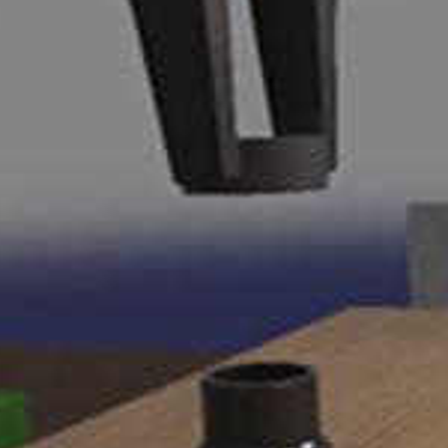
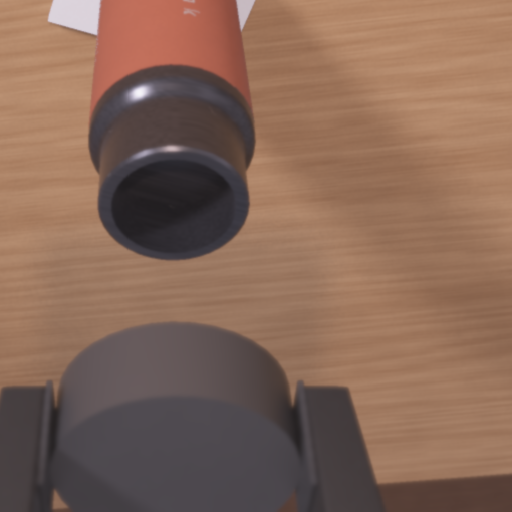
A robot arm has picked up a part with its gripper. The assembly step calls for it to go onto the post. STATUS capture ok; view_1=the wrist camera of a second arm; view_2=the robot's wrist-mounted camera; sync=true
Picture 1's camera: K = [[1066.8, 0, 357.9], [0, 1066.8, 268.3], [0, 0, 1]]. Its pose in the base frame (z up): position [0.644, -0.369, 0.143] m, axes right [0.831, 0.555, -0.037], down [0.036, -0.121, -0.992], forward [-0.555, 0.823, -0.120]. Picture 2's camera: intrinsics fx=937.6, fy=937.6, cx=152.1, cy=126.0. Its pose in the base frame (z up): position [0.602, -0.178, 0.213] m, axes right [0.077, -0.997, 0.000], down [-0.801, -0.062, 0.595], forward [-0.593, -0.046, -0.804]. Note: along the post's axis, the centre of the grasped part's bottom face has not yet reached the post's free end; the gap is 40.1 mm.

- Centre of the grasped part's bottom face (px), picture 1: (255, 191)
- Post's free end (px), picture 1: (259, 373)
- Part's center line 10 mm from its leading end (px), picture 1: (253, 144)
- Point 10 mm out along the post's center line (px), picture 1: (257, 328)
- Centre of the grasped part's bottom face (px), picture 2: (173, 399)
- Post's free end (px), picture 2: (173, 208)
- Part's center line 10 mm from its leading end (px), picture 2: (175, 464)
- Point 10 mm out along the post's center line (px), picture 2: (174, 249)
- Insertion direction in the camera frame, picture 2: [0.00, -0.60, 0.80]
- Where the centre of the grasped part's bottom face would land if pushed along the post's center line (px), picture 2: (169, 203)
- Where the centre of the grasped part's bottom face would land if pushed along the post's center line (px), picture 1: (264, 372)

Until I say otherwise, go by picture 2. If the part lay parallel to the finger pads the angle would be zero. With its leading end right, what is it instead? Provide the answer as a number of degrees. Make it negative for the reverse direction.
0

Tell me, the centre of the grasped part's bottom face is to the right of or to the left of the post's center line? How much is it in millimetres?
1 mm left

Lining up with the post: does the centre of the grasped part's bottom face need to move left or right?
Right

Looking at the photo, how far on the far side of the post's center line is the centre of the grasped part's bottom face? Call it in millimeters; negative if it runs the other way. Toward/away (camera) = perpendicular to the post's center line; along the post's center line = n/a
-1

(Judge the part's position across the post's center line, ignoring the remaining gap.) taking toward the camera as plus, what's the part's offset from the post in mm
+1 mm

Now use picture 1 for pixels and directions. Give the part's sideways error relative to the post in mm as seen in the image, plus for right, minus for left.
+1 mm

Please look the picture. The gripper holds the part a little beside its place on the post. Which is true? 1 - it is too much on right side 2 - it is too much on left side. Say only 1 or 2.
1
